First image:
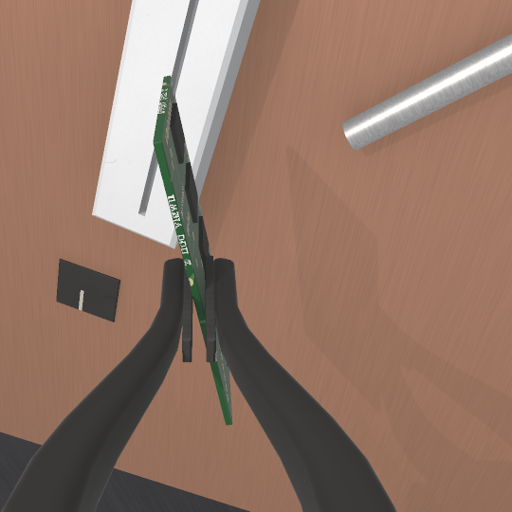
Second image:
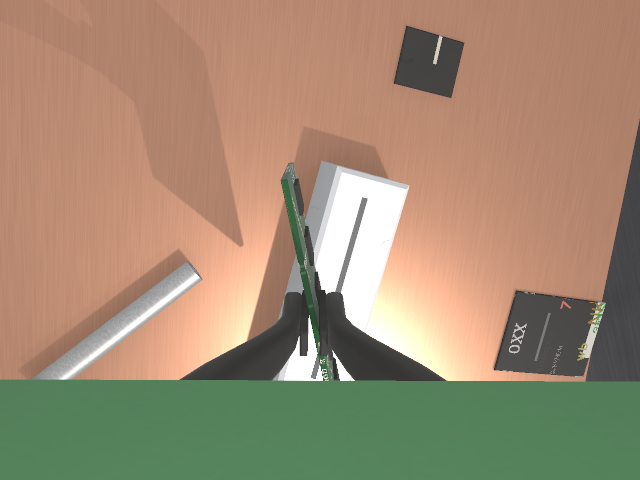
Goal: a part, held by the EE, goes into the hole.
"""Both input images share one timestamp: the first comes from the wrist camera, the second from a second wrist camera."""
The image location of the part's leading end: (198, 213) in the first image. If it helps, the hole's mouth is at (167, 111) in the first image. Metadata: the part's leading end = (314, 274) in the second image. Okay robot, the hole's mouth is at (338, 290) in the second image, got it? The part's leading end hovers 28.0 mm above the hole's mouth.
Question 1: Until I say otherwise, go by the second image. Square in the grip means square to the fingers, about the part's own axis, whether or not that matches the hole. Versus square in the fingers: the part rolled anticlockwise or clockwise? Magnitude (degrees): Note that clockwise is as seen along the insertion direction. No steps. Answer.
12° anticlockwise
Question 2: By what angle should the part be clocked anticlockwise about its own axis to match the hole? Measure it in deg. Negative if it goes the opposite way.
-27
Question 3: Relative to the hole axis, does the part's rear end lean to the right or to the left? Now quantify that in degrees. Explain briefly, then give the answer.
Leading end at (314, 274)
30 mm back along its center line: (314, 307)
If it were straight, that would be at (347, 306)
The difference has a component of 31.8 px to the left
At about 3.62 px/mm, that's 31.8 / 3.62 = 8.8 mm
Its rear end leans asin(8.8 / 30) = 17° that way, so its leading end points to the right
Answer: 17° left
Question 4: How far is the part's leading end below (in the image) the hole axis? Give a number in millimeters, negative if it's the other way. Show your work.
Leading end at (314, 274), hole at (338, 290)
Gap along the axis ≈ 28.0 mm
Pushed straight in, it lands at (291, 252)
Its miss has a component of 42.4 px toward the top of the picture
Scale that way ≈ 2.61 px/mm
Offset = 42.4 / 2.61 = 16.2 mm
Answer: -16.2
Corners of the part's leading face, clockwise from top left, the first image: (165, 82), (172, 81), (225, 317), (220, 317)
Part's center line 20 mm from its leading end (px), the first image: (198, 254)
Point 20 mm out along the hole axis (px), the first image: (141, 135)
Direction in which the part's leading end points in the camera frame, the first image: [0.00, -0.56, 0.83]
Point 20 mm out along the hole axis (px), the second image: (357, 308)
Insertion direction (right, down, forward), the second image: [-0.30, -0.23, 0.93]
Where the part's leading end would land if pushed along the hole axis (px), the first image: (226, 171)
